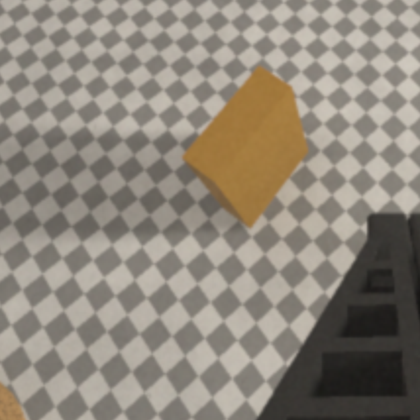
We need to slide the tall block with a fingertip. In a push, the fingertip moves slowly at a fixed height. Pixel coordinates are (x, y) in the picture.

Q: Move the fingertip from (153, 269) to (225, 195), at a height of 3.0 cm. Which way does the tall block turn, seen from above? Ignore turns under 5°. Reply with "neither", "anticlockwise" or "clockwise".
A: neither
